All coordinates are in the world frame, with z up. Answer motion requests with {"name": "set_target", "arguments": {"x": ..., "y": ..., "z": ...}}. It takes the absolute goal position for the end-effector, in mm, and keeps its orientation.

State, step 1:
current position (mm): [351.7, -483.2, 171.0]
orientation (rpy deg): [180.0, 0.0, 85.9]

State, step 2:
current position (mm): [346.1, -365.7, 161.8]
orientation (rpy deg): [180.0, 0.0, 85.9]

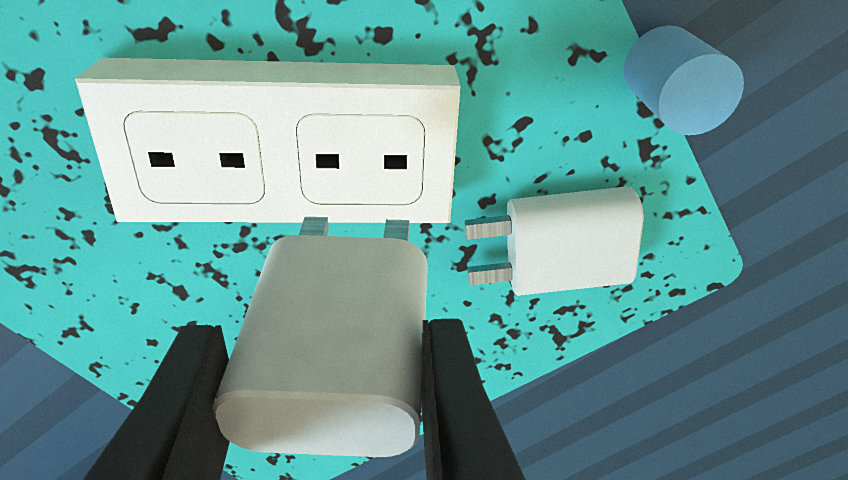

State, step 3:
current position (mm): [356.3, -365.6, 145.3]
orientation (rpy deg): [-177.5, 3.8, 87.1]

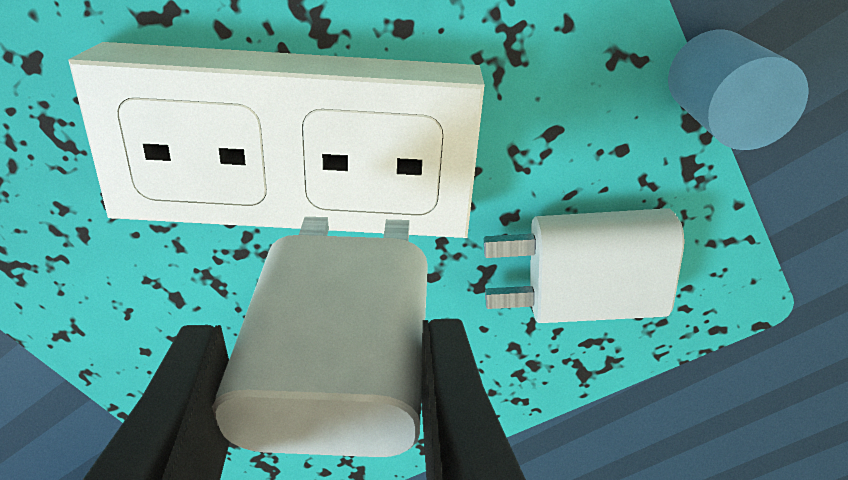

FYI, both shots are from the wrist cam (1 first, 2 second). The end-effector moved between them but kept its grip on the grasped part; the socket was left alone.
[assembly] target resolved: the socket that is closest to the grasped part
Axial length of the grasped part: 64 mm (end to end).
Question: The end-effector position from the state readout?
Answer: [356.3, -365.6, 145.3]
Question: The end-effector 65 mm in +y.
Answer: {"name": "set_target", "arguments": {"x": 356.3, "y": -300.6, "z": 145.3}}
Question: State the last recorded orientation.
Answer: [-177.5, 3.8, 87.1]
